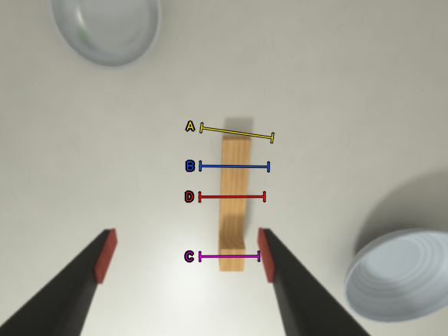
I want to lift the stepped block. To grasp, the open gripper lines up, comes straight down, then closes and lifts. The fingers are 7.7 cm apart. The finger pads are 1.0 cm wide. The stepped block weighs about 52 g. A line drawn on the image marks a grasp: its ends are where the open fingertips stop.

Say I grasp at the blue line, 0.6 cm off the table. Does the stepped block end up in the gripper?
Yes.
